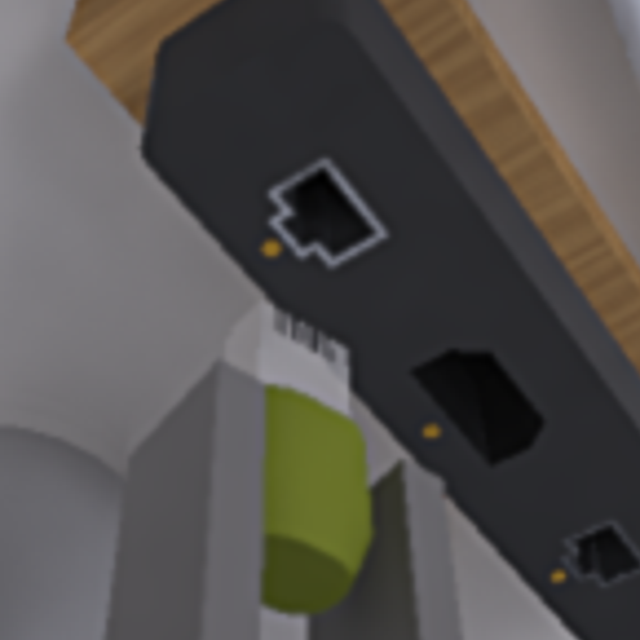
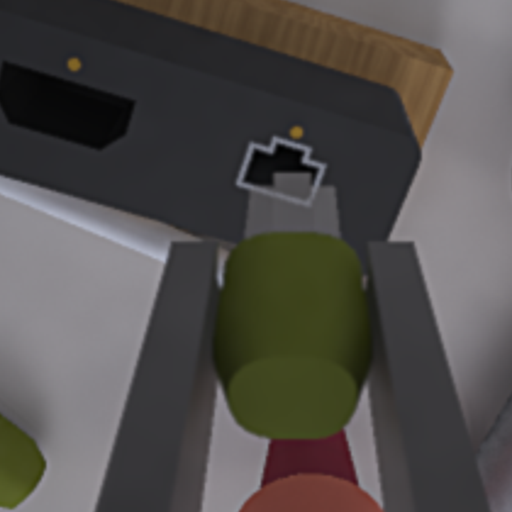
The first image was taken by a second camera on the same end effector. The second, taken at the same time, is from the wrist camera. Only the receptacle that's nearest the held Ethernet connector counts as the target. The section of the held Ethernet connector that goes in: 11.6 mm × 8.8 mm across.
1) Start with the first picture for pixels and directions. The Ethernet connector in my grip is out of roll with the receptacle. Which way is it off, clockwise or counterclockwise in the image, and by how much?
Counterclockwise, by 18°.

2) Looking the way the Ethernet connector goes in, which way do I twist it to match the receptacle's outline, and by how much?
Clockwise, 18°

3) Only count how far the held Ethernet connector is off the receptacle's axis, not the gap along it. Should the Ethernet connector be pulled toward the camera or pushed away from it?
pulled

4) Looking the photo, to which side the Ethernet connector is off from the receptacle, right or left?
Left

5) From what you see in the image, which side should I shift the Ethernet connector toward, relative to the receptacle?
The right

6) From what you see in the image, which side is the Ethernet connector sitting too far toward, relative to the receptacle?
The left
